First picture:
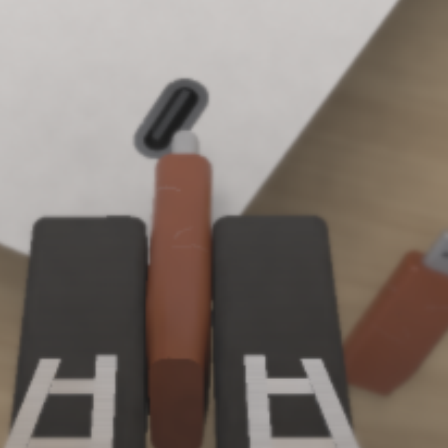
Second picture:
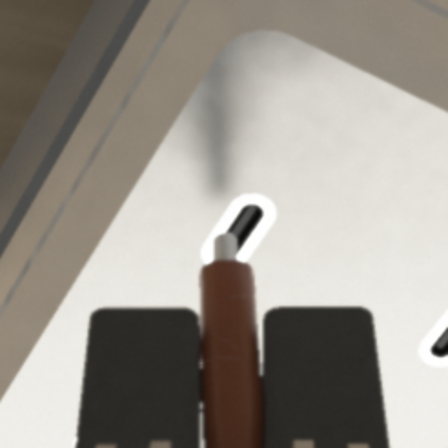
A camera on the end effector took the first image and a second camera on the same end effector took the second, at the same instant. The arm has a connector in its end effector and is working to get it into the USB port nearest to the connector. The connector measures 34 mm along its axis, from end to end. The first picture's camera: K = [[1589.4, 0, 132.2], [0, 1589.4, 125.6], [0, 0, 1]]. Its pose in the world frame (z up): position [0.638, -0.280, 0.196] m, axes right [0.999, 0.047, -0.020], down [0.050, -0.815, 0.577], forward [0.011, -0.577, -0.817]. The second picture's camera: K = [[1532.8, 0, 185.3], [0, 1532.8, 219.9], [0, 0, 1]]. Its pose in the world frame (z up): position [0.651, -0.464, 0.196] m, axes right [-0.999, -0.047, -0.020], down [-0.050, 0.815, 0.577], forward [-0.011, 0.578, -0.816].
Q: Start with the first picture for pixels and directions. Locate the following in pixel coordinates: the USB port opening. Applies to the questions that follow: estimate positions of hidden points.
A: (170, 119)

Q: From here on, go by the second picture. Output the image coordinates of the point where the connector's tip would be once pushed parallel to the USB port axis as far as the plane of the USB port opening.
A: (224, 226)

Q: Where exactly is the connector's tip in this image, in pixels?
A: (224, 263)

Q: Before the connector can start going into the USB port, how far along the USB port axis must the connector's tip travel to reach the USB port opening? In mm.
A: 6.4 mm

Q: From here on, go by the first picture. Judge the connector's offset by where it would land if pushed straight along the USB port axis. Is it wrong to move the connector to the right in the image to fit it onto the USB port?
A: Yes

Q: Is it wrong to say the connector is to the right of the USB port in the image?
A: No

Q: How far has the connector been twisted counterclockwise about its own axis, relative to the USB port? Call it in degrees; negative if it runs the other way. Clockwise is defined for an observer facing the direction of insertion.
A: 29.3

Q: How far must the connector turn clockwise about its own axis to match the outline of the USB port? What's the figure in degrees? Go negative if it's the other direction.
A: 29.3

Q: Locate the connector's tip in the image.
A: (185, 164)

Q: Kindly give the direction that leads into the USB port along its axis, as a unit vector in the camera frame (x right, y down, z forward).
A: [0.02, -0.58, 0.82]

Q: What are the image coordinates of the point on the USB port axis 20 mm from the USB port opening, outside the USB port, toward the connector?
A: (170, 247)

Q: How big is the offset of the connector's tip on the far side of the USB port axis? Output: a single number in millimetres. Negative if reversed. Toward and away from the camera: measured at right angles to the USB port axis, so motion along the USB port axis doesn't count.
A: 0.9

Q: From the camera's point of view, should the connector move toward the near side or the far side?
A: Toward the near side.

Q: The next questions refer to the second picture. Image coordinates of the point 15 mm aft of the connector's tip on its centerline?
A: (229, 363)

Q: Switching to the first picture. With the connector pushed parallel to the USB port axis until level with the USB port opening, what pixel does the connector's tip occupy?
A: (185, 126)

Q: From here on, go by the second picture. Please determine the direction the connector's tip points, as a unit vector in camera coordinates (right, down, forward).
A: [-0.01, -0.60, 0.80]

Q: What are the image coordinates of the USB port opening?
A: (238, 233)

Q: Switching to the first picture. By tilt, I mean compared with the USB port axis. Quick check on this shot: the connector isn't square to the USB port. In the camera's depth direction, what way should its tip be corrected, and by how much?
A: Toward the camera, 1.7°

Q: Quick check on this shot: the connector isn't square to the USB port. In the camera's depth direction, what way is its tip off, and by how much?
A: Away from the camera, 1.7°

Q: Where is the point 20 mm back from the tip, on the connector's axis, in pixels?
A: (180, 296)

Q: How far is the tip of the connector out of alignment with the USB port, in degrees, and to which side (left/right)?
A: 1.7 degrees, right

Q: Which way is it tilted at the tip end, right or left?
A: right

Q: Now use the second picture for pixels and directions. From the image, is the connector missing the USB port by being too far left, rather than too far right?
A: Yes

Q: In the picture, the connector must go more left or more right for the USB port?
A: More right

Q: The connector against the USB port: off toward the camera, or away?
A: toward the camera
